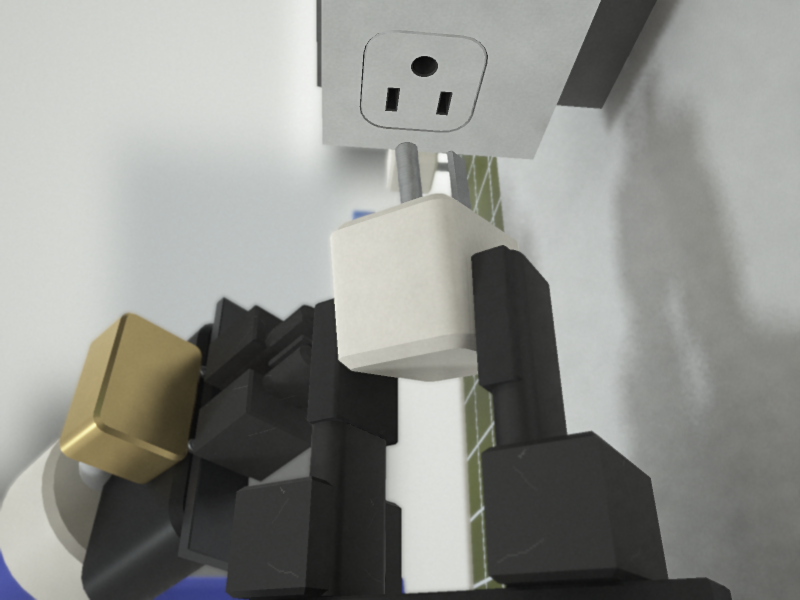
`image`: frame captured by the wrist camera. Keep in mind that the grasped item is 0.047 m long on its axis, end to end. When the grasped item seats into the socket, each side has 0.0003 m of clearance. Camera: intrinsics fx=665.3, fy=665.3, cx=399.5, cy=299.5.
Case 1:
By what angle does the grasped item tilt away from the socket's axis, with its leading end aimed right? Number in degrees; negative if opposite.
-4.8
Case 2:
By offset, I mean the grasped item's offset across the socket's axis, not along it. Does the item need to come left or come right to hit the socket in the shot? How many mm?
Right, 0.7 mm
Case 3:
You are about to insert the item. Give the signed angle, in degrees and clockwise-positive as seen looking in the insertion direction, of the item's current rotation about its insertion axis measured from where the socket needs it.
-37.9°
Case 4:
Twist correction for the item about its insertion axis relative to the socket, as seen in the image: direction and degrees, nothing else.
clockwise 37.9°
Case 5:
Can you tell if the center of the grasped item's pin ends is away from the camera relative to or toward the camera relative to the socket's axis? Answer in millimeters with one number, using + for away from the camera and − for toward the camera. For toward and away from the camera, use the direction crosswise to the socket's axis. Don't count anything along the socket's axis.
-0.9
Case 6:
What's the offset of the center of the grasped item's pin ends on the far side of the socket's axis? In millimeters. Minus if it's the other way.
-0.9
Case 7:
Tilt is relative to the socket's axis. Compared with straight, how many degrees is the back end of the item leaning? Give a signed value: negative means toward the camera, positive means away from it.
+13.2°
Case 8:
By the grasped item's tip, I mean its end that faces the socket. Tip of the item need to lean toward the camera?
No
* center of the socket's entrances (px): (421, 85)
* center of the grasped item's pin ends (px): (419, 156)
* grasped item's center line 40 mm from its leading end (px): (439, 333)
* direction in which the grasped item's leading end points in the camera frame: [-0.09, -0.96, 0.26]
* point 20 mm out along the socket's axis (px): (422, 151)
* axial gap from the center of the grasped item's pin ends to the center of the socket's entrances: 22.2 mm
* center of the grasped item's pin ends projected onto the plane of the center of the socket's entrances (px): (418, 83)
